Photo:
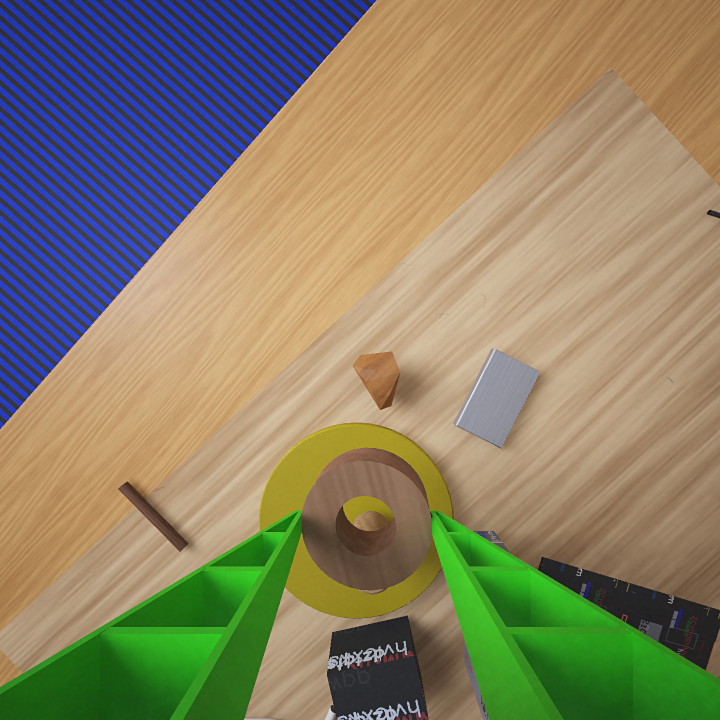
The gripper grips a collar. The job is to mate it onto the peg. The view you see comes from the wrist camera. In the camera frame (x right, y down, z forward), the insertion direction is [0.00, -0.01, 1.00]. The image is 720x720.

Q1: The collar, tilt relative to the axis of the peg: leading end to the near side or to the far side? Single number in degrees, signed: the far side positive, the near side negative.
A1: -1

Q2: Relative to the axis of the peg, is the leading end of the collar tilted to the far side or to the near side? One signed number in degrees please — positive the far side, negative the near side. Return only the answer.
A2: -1

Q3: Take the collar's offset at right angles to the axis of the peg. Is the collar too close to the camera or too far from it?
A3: Too close

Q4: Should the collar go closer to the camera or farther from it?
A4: Farther

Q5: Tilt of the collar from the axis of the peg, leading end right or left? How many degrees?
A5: right, 5°
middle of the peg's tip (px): (372, 573)
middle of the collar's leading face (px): (369, 504)
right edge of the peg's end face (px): (391, 573)
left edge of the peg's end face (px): (352, 574)
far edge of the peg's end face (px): (372, 592)
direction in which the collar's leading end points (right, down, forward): [0.09, -0.04, 1.00]
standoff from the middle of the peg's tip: 15 mm
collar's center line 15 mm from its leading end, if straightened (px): (369, 520)
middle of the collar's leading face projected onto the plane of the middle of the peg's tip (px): (369, 492)
